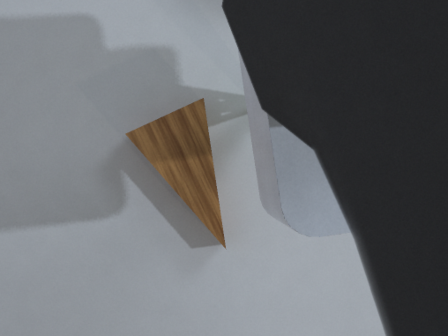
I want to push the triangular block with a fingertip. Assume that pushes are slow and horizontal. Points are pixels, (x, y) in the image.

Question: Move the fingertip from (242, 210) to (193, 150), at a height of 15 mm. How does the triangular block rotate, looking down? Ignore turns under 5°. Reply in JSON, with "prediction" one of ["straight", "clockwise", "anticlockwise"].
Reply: {"prediction": "straight"}
